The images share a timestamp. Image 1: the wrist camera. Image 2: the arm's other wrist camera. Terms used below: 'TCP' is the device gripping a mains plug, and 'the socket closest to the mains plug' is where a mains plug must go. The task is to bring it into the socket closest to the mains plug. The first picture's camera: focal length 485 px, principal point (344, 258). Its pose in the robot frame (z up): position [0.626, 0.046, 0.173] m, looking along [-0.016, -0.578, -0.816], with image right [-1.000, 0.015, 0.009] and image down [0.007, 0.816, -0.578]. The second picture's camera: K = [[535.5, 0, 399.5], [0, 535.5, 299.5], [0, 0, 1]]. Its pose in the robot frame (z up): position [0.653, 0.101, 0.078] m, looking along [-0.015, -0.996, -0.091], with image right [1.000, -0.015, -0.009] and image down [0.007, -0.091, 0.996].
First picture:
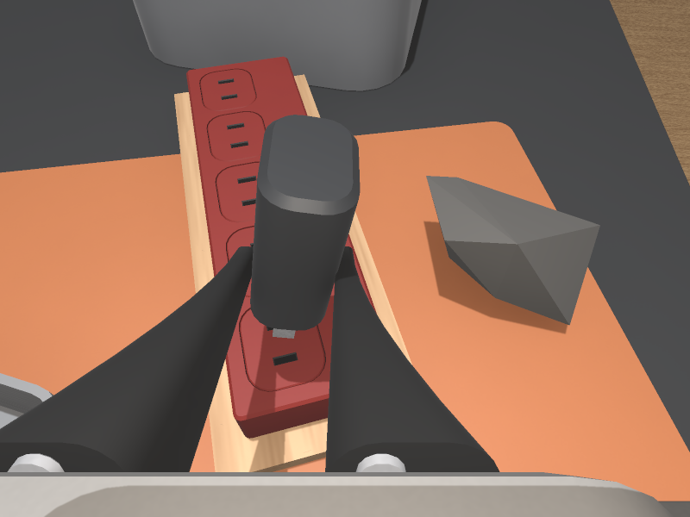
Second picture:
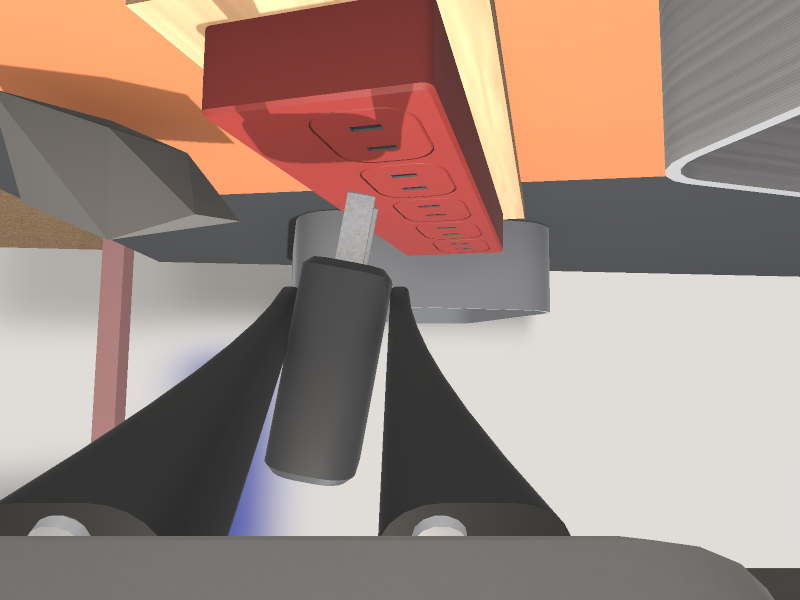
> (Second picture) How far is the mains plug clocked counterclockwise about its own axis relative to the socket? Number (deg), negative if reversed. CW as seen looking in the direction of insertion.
-15
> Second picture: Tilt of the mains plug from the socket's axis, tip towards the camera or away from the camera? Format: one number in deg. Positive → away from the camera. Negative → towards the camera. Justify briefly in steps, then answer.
If it were straight, the mains plug would be seen about 74° from end-on
It's seen about 78° from end-on
Its back end leans 78 - 74 = 4° away from the camera, so its tip points towards the camera
Answer: -4
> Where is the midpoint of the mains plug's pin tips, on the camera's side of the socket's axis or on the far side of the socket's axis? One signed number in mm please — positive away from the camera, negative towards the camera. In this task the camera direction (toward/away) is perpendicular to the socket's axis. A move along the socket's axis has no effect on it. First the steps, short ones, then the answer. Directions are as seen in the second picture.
The second picture: tip at (364, 200), socket at (374, 138)
The first picture: tip at (284, 317), socket at (281, 341)
Let g be the gap along the axis, d the offset away from the second picture's camera, and s the offset to the right in the second picture
s ≈ -2.3 mm
In the second picture it looks 14.1 mm out along the axis: 0.93 g + 0.37 d = 14.1
In the first picture it looks 6.8 mm out along the axis: 0.45 g + 0.85 d + 0.29 s = 6.8
Solving: g = 14.8 mm, d = 1.0 mm
Answer: 1.0
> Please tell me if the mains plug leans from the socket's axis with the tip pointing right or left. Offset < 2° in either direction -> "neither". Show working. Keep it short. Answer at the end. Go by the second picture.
Tip at (364, 200)
50 mm back along its center line: (324, 407)
If it were straight, that would be at (360, 412)
The difference has a component of 36.7 px left
At about 4.31 px/mm, that's 36.7 / 4.31 = 8.5 mm
Its back end leans asin(8.5 / 50) = 10° that way, so its tip points right
Answer: right
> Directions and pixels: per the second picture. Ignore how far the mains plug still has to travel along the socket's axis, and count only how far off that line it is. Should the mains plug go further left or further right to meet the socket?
right
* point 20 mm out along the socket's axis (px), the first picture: (274, 311)
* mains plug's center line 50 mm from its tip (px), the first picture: (303, 202)
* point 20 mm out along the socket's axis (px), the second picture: (373, 220)
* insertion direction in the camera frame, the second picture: [0.01, -1.00, 0.09]
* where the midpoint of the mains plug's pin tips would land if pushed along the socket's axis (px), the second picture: (365, 140)
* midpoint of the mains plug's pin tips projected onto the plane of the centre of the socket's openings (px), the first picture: (288, 339)
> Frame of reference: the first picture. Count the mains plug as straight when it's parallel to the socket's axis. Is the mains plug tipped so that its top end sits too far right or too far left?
right
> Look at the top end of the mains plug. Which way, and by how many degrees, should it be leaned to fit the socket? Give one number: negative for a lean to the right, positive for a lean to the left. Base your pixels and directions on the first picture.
+10°
